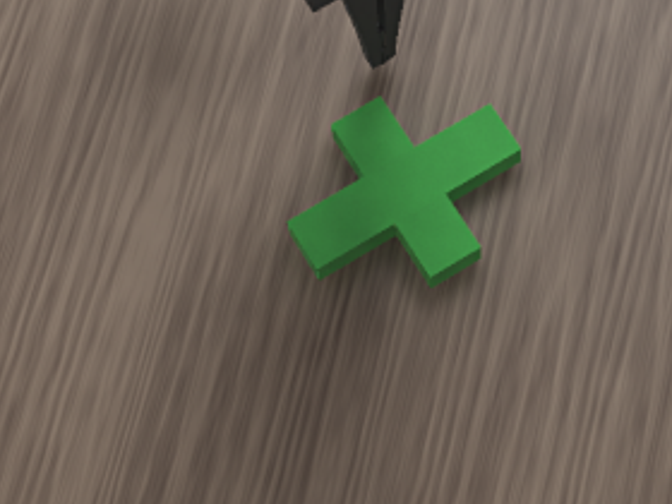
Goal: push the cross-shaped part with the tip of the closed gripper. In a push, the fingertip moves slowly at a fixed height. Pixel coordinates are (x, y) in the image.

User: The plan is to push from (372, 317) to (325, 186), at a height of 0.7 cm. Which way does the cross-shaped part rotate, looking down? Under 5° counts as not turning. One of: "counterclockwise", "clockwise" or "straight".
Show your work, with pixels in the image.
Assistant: In the image, it goes mostly up.
The center of mass is at (405, 191).
The push's line passes left of the center of mass.
Pushing up, left of the center of mass, turns it clockwise.
Answer: clockwise
